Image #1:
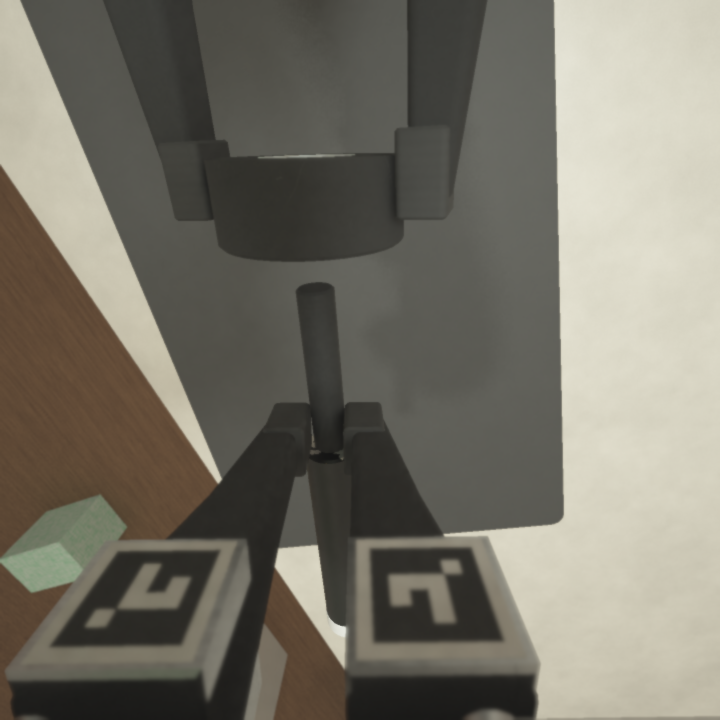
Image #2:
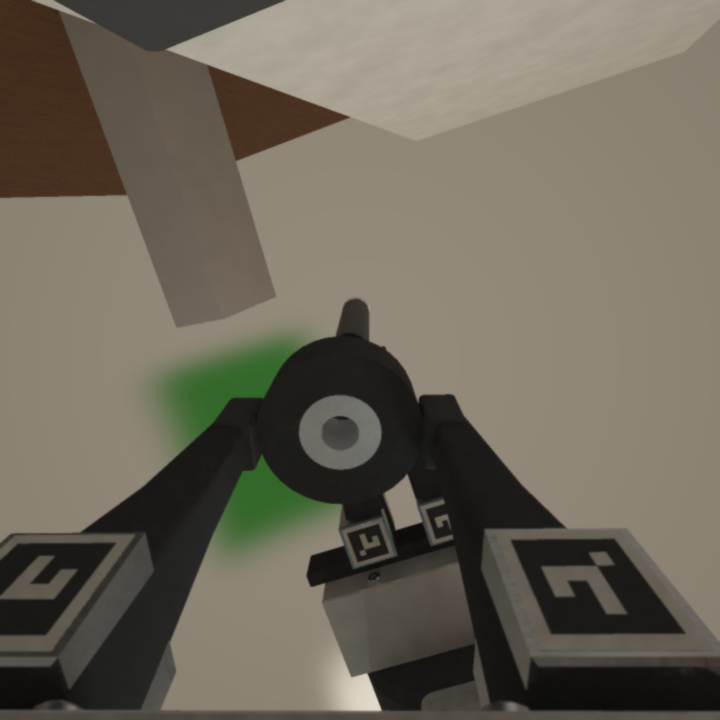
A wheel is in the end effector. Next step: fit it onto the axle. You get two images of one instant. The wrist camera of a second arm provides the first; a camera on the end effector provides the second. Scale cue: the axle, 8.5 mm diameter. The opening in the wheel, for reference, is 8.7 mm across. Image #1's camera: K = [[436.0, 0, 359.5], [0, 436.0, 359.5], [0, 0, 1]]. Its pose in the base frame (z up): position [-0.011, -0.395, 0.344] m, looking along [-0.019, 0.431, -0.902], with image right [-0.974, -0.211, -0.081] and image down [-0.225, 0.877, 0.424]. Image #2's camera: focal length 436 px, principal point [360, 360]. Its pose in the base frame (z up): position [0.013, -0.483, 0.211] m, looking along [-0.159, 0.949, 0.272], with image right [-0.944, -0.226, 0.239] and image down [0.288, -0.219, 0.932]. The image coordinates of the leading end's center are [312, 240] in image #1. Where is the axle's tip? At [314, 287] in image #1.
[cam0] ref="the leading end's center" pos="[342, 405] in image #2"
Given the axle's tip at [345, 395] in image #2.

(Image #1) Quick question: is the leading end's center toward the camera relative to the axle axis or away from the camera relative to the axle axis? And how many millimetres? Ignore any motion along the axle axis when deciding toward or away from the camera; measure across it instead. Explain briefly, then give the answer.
Image #1: leading end at [312, 240], axle at [314, 287]
Image #2: leading end at [342, 405], axle at [345, 395]
Let g be the gap along the axis, d the offset away from image #1's camera, and s the offset to the right in image #1
s ≈ 0.5 mm
In image #1 it looks 9.6 mm out along the axis: 0.96 g + 0.3 d = 9.6
In image #2 it looks 2.5 mm out along the axis: 0.4 g - 0.77 d - 0.49 s = 2.5
Solving: g = 9.6 mm, d = 1.4 mm
Final answer: away, 1.4 mm
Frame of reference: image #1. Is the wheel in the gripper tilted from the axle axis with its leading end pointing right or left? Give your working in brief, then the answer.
Leading end at [312, 240]
10 mm back along its center line: [308, 189]
If it were straight, that would be at [307, 189]
The difference has a component of 1.6 px right
At about 5.06 px/mm, that's 1.6 / 5.06 = 0.3 mm
Its rear end leans asin(0.3 / 10) = 2° that way, so its leading end points left
Final answer: left
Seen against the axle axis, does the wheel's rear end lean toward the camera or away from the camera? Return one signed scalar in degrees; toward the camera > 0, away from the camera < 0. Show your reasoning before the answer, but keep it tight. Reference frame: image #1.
If it were straight, the wheel would be seen about 79° from end-on
It's seen about 79° from end-on
Its rear end leans 79 - 79 = 0°
Final answer: 0
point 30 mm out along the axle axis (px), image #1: [298, 130]
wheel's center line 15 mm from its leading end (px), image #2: [340, 431]
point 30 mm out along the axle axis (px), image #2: [338, 450]
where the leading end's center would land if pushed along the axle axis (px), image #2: [344, 390]
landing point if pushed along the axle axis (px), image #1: [317, 285]
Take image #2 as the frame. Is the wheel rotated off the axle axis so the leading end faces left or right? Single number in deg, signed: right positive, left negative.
-1
